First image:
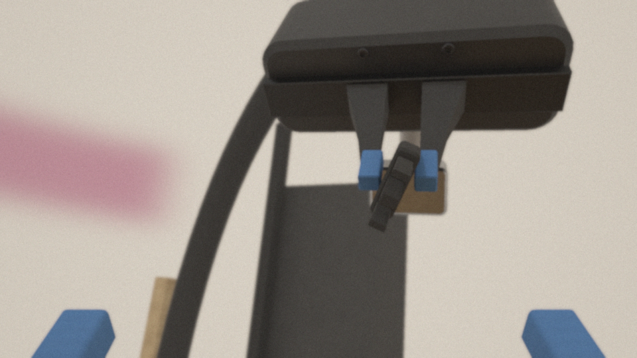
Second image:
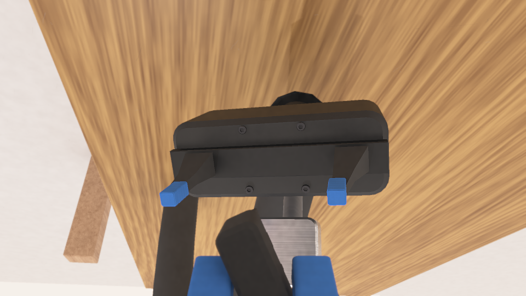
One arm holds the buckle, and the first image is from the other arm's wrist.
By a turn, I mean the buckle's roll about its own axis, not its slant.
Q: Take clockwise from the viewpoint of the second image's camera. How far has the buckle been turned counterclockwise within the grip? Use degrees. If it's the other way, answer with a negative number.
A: 24.2
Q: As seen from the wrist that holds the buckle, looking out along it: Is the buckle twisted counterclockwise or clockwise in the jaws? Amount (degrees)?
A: 24.2° counterclockwise
